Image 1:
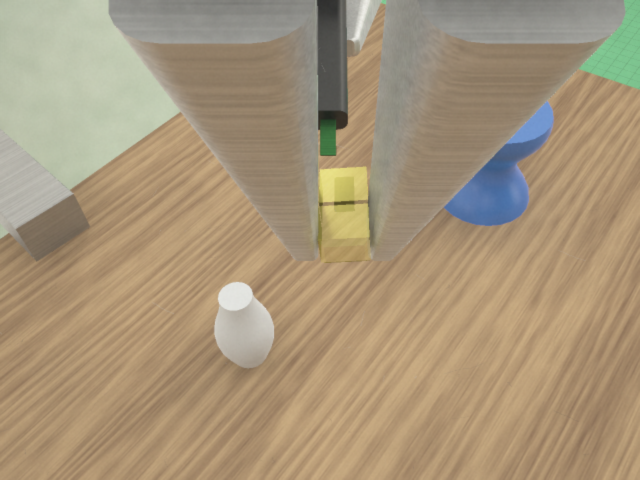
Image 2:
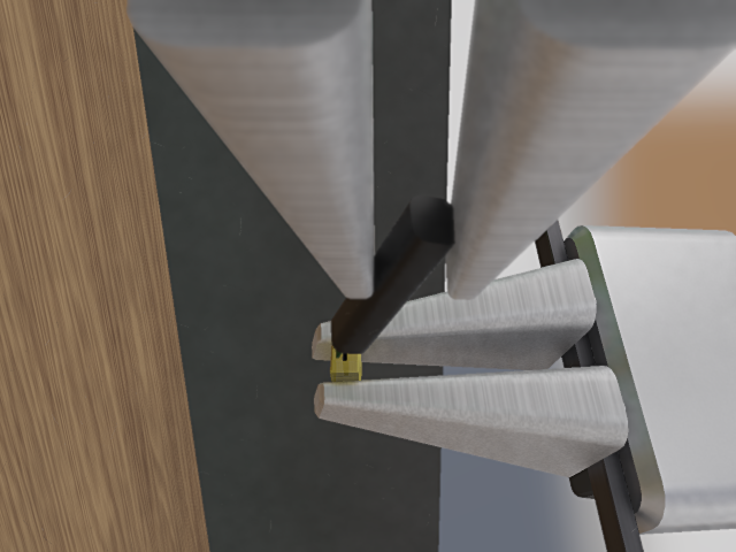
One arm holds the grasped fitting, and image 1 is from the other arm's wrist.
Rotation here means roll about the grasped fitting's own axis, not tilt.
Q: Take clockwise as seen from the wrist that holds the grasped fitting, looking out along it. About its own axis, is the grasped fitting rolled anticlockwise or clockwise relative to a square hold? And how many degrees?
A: 6° anticlockwise
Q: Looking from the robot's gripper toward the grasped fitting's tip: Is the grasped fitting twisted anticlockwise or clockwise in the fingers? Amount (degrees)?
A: 6° anticlockwise
